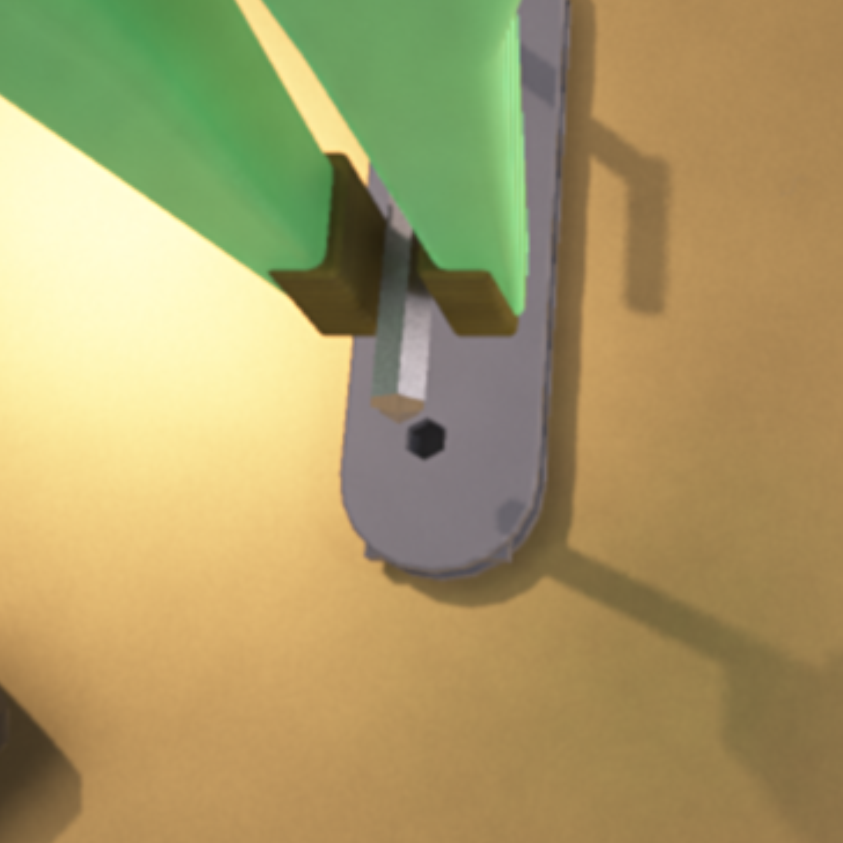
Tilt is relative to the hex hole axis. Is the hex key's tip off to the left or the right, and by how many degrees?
The left, 13°
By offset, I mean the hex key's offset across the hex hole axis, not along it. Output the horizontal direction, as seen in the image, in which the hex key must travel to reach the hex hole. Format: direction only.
left
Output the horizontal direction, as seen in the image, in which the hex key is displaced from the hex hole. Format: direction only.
right
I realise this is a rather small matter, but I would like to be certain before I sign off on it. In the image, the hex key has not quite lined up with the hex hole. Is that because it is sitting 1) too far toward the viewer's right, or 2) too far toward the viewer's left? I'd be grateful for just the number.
1
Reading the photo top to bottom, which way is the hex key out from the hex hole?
Toward the bottom
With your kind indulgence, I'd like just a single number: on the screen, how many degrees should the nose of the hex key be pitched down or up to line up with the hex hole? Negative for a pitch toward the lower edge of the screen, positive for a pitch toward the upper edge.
+5°
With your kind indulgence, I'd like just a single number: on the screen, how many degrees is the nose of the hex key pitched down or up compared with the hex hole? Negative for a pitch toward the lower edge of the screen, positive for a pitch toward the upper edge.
-5°
